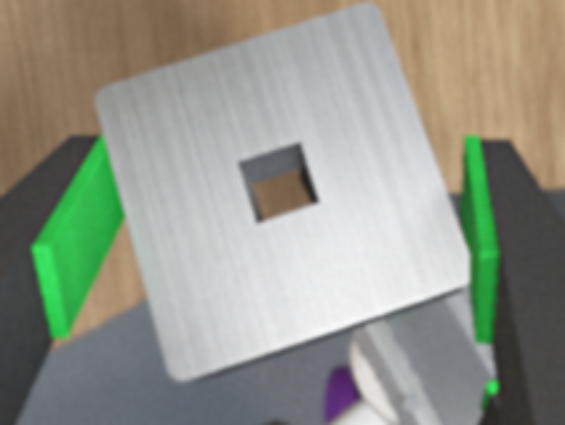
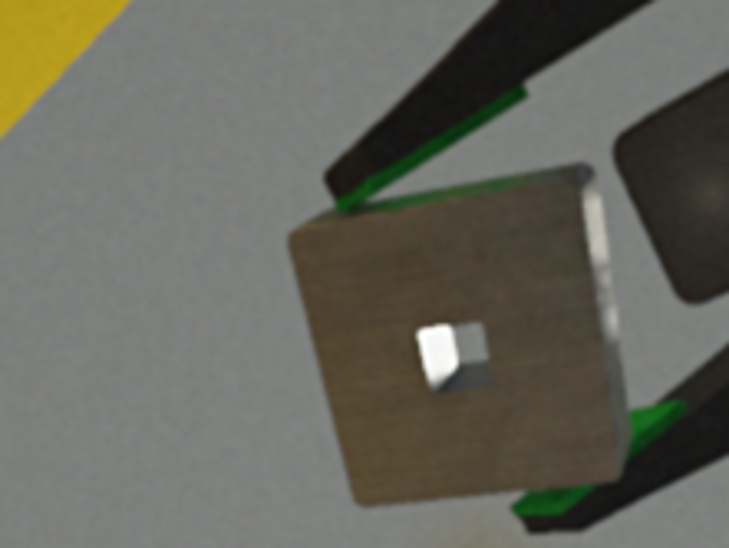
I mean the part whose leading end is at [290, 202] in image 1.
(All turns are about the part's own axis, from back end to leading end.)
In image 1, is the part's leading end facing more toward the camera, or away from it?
Away

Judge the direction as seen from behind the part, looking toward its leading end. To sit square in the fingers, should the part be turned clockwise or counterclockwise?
Clockwise

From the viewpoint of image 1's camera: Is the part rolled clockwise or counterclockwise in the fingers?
Counterclockwise
